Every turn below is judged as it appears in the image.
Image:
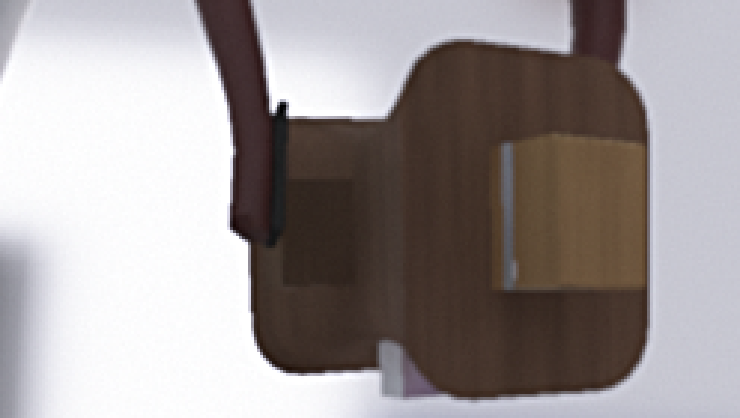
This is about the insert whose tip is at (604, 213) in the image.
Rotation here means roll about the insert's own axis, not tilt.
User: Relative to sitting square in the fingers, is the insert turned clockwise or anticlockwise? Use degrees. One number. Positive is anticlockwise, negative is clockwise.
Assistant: 9

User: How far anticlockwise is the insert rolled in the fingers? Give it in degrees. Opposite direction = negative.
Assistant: 9
